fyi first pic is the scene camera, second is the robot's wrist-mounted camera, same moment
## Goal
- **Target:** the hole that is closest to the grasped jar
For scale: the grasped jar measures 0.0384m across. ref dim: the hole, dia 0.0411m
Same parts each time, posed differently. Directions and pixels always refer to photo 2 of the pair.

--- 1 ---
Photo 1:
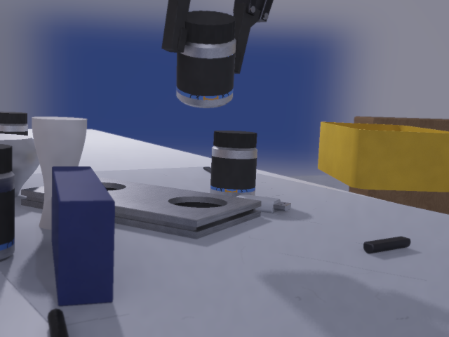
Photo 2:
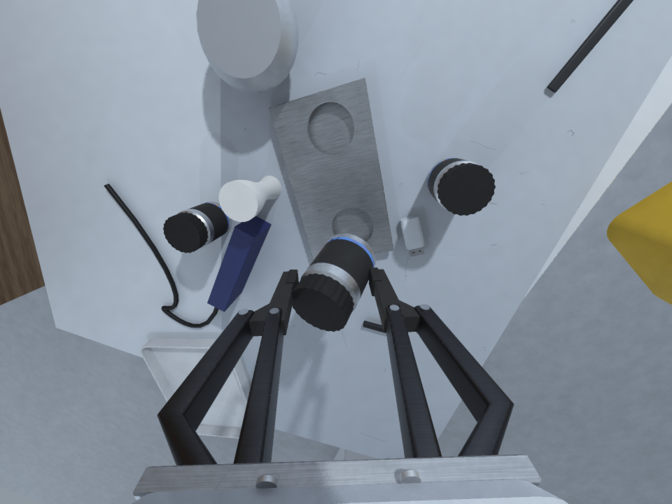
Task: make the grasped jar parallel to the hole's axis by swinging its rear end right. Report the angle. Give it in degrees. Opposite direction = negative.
+11
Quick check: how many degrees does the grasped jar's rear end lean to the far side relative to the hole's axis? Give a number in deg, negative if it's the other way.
+19
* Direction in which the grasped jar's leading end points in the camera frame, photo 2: [0.40, -0.59, 0.70]

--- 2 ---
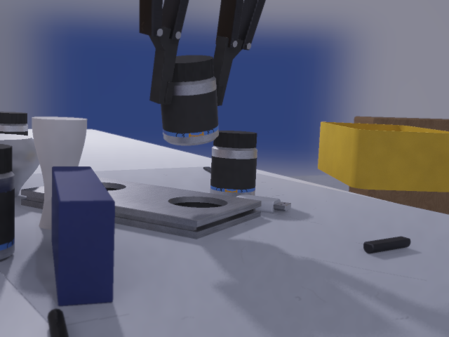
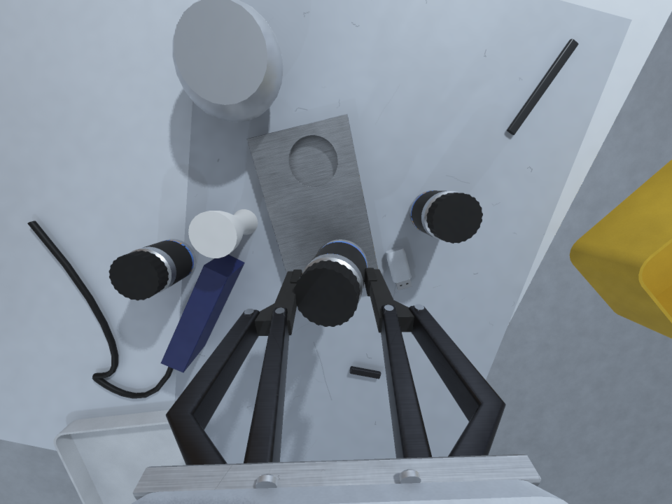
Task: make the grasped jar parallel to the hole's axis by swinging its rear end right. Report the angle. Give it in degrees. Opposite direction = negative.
+13
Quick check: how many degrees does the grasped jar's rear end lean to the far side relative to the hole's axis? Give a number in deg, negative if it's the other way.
+3
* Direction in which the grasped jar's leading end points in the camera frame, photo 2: [0.20, -0.31, 0.93]

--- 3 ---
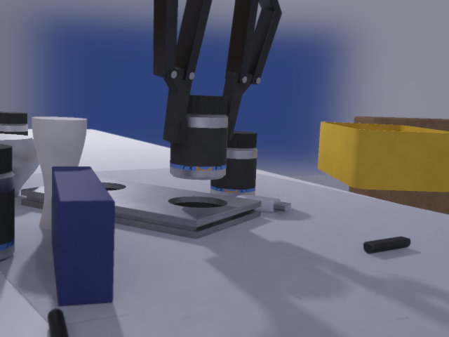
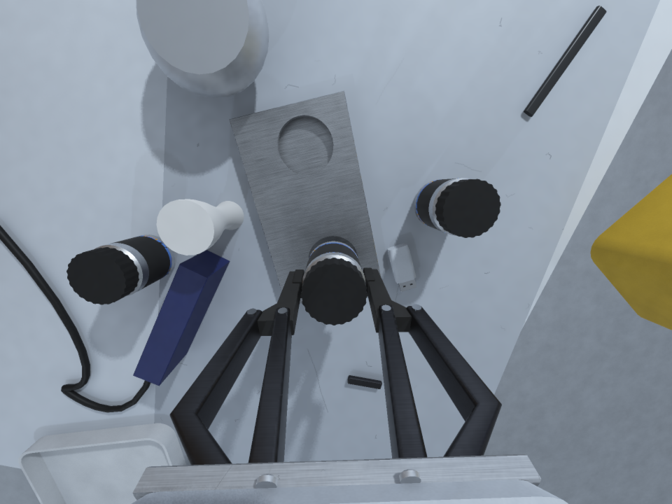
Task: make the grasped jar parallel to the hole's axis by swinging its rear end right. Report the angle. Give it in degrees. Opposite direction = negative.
0
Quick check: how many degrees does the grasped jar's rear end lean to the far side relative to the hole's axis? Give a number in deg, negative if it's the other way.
0
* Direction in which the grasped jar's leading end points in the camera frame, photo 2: [-0.02, -0.25, 0.97]
